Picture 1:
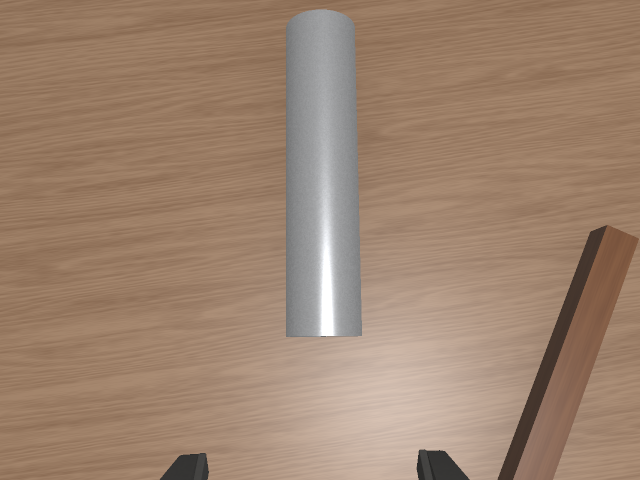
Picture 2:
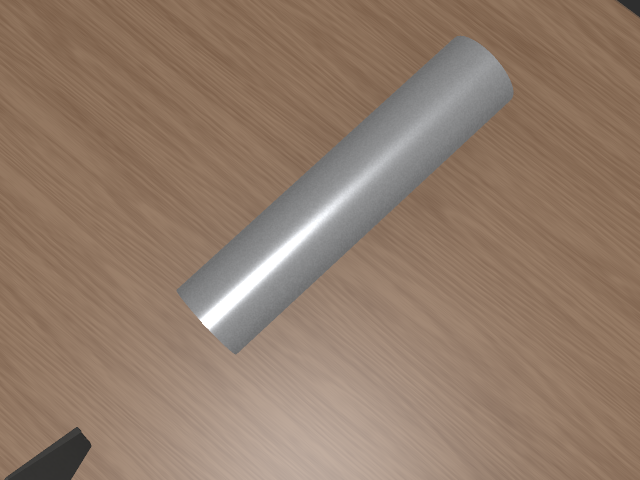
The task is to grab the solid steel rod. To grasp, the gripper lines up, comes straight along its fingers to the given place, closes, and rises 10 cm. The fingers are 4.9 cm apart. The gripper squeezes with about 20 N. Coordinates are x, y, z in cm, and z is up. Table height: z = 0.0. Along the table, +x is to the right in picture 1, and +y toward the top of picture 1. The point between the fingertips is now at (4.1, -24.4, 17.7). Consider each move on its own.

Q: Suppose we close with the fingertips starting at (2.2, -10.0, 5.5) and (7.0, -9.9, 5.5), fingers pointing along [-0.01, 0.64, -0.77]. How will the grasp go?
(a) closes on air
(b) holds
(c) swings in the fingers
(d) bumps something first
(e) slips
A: a

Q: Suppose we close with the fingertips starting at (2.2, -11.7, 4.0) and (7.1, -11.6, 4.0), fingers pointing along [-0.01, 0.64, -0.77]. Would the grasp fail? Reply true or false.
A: true

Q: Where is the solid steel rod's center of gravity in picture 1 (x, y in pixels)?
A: (322, 175)

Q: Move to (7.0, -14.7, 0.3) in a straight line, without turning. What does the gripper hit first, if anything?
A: The solid steel rod
